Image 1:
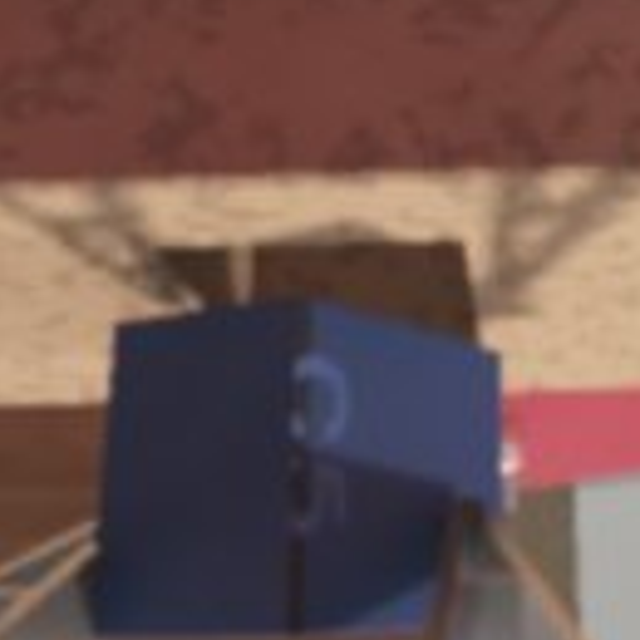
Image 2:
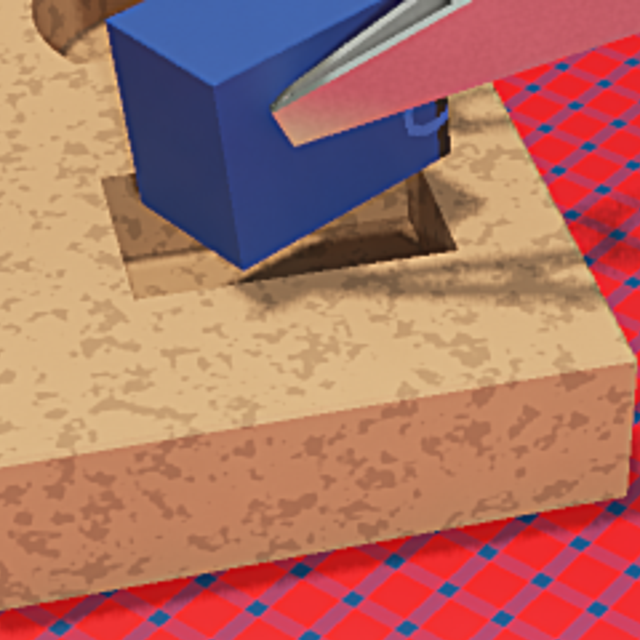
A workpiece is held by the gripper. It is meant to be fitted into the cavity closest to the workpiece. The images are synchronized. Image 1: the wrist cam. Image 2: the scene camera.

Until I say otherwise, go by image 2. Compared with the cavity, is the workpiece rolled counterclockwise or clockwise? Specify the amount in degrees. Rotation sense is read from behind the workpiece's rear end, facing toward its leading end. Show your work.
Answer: Across its leading end, its midline runs from (191, 238) to (398, 123)
Matched to the cavity, that would run from (164, 204) to (428, 153)
So it's rolled about 28° counterclockwise
So: counterclockwise, 28°
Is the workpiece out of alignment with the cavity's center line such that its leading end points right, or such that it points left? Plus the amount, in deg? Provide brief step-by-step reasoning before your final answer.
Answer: Leading end at (298, 179)
20 mm back along its center line: (280, 46)
If it were straight, that would be at (289, 45)
The difference has a component of 9.3 px left
At about 7.93 px/mm, that's 9.3 / 7.93 = 1.2 mm
Its rear end leans asin(1.2 / 20) = 3° that way, so its leading end points right
So: right, 3°
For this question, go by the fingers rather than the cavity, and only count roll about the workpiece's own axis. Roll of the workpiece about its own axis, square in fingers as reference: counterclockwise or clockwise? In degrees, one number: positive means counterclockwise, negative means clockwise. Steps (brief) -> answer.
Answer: Across its leading end, its midline runs from (191, 238) to (398, 123)
Square in the fingers, that would run from (164, 204) to (428, 153)
So it's rolled about 28° counterclockwise
So: 28
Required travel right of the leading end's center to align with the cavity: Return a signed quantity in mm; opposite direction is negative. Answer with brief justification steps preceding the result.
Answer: Leading end at (298, 179), cavity at (276, 213)
Gap along the axis ≈ 4.1 mm
Pushed straight in, it lands at (299, 205)
Its miss has a component of 23.5 px right
Scale that way ≈ 7.47 px/mm
Offset = 23.5 / 7.47 = 3.1 mm
So: -3.1
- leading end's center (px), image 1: (322, 337)
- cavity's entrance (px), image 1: (340, 305)
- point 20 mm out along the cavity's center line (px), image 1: (332, 505)
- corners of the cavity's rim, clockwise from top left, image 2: (99, 177), (406, 135), (458, 250), (133, 300)
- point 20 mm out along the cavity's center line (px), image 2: (267, 82)
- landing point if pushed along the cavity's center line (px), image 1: (323, 296)
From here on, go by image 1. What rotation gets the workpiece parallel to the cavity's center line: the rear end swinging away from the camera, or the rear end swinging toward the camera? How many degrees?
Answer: toward, 3°
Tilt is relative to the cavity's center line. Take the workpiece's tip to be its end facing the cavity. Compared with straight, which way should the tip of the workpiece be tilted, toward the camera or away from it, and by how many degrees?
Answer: Away from the camera, 3°
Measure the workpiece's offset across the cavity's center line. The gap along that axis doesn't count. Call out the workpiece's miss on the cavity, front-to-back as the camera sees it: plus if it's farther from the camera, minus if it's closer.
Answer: -3.2 mm
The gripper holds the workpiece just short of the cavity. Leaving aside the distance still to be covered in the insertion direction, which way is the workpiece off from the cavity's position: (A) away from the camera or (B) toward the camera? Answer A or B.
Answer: B
